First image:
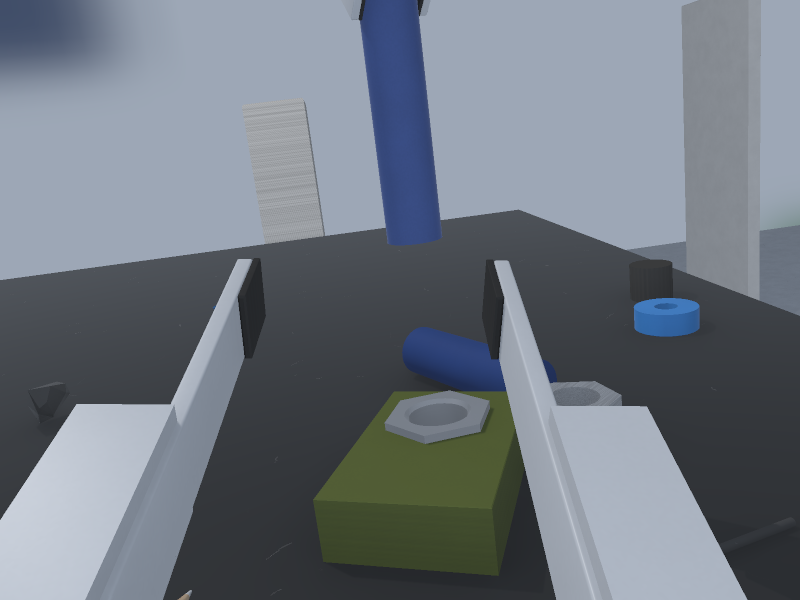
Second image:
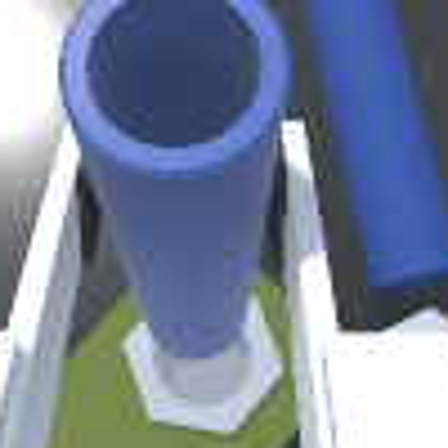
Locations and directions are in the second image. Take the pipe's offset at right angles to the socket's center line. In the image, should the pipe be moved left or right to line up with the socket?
Right
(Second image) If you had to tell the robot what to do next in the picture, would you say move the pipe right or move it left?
I'd say move it right.
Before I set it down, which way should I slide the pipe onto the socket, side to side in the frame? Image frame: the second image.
Right
